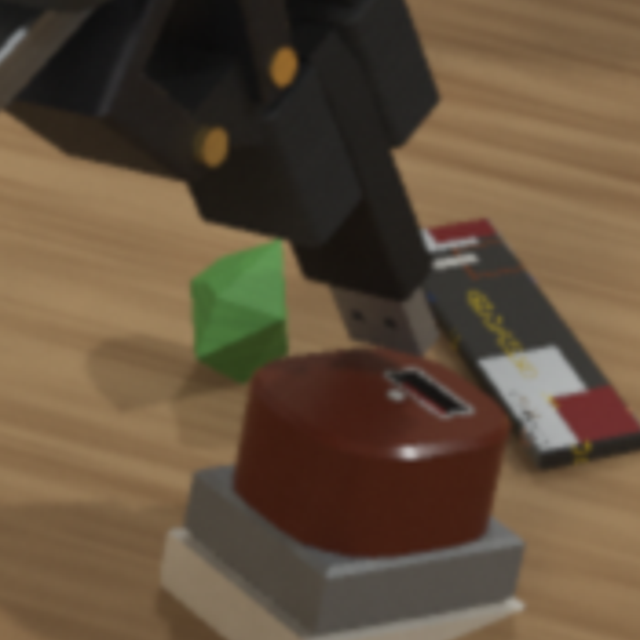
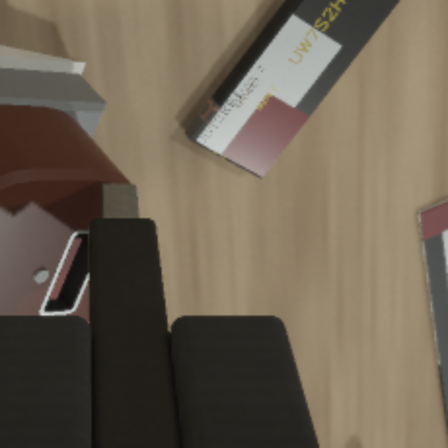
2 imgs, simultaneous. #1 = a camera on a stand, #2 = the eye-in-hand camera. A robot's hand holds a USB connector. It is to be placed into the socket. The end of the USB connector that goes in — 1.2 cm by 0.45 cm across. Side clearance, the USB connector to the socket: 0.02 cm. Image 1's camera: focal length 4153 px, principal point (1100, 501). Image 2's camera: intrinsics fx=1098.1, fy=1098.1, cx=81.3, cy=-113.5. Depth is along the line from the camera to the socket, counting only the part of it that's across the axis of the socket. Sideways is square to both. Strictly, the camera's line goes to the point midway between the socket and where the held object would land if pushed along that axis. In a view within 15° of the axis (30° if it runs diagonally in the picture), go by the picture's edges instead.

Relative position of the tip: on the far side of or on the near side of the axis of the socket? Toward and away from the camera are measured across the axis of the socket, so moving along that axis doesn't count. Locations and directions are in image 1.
far side
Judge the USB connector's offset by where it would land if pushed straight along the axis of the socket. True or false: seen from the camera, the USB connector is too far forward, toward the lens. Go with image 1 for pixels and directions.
False
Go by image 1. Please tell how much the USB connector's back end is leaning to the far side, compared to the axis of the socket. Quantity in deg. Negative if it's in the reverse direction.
-22
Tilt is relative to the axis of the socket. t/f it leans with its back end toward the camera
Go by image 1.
true
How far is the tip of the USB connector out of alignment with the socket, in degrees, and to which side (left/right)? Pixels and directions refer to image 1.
24 degrees, right
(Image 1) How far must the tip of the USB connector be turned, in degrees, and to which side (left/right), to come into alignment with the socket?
24 degrees, left
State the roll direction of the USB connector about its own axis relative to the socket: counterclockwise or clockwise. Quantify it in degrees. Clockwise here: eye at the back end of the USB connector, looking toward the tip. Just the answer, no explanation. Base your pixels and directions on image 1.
21° counterclockwise
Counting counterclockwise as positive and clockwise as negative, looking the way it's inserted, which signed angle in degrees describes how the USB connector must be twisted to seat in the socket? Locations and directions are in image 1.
-21°
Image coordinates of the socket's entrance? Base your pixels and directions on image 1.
(428, 392)
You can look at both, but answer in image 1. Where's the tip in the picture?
(394, 338)
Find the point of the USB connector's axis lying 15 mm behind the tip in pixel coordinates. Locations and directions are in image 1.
(363, 257)
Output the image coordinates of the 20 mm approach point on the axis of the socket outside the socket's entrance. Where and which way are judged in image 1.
(456, 255)
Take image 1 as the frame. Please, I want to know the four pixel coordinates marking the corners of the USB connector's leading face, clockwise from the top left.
(367, 318), (440, 336), (423, 359), (349, 341)
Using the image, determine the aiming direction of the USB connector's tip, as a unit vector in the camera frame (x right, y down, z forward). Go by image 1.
[0.16, 0.68, 0.71]
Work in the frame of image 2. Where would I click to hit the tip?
(118, 225)
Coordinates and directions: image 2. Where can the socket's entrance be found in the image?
(73, 272)
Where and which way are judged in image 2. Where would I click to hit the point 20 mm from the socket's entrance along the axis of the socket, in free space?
(156, 385)
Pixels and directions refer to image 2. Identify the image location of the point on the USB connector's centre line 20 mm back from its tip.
(124, 324)
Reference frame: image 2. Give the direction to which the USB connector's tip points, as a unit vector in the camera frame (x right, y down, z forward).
[0.00, -0.24, 0.97]
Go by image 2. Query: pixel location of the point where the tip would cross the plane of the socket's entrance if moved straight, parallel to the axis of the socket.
(105, 210)
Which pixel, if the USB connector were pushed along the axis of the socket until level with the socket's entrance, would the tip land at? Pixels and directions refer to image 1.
(390, 360)
